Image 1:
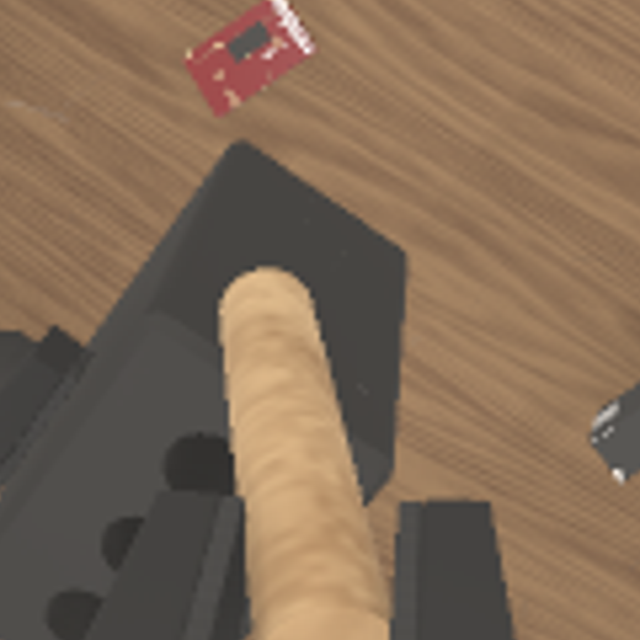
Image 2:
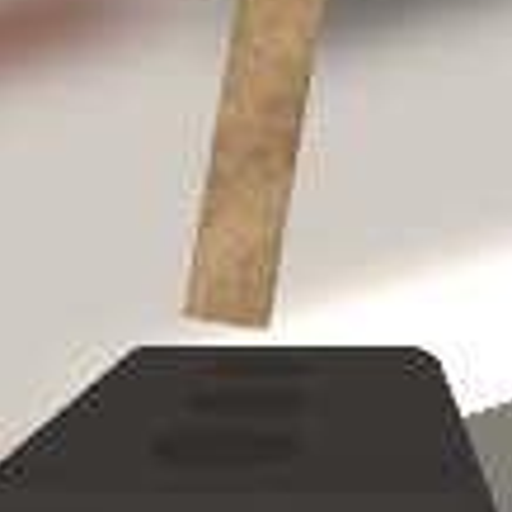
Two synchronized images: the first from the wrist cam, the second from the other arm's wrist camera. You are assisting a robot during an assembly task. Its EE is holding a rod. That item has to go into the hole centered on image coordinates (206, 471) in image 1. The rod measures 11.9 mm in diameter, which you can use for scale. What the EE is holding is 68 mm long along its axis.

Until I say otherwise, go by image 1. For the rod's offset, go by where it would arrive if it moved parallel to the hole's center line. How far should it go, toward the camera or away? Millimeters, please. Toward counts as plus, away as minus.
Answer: -27.4 mm
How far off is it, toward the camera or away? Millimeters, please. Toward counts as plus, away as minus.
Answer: +27.4 mm
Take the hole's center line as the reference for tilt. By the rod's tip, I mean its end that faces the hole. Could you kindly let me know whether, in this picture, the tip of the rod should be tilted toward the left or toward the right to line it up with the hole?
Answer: The tip should be tilted toward the right.
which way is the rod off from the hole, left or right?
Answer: right
